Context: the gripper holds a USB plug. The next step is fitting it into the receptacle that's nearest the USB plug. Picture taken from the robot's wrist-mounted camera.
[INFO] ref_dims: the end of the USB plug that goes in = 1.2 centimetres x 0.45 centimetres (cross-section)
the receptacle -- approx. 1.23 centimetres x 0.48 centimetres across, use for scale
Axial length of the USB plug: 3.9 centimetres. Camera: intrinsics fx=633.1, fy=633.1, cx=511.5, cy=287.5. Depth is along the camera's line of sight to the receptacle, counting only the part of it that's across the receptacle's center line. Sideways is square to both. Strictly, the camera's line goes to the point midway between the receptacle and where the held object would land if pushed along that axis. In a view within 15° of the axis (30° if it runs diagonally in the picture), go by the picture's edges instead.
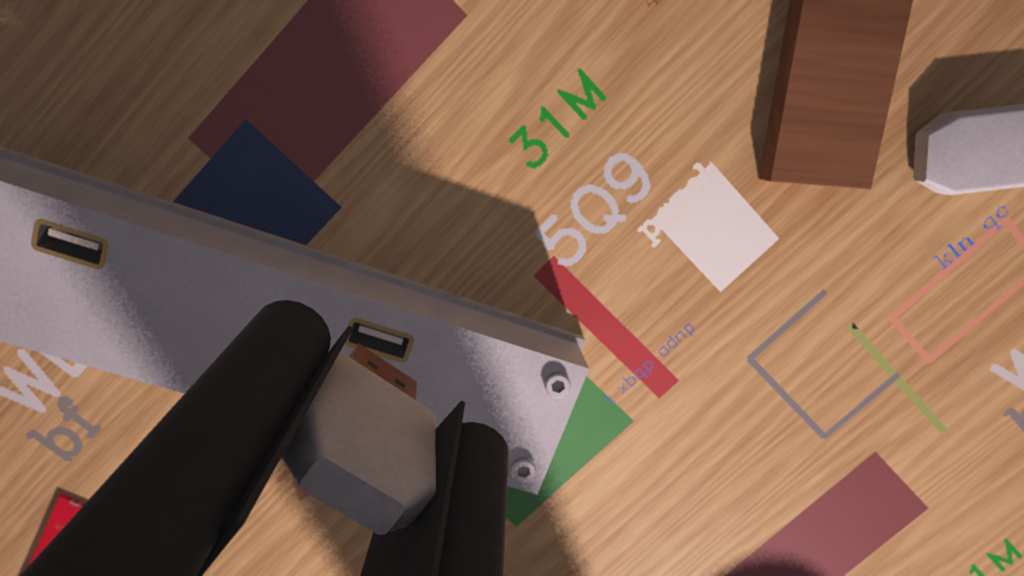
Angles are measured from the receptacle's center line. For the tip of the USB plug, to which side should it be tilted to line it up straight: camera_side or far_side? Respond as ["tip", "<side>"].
["tip", "camera_side"]
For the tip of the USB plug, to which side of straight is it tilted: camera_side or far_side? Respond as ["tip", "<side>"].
["tip", "far_side"]
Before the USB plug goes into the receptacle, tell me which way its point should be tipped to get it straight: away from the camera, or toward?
Toward
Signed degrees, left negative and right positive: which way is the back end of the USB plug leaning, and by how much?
+3°
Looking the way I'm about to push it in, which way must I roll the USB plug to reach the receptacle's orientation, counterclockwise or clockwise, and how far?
Counterclockwise, 18°.
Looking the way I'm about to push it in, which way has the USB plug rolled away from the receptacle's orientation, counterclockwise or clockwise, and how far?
Clockwise, 18°.
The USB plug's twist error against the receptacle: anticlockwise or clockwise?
The twist error is clockwise.
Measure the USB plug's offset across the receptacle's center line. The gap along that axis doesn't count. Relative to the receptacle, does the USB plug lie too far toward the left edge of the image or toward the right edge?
It lies too far toward the right edge.
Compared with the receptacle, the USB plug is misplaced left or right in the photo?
Right
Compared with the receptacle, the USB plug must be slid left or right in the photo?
Left
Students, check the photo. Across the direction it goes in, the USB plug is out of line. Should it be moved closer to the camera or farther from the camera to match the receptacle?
Farther
